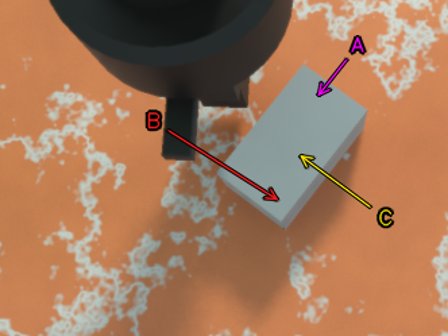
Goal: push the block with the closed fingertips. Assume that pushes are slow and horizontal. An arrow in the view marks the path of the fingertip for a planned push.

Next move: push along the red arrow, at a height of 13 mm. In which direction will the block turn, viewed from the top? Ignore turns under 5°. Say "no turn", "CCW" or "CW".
CCW
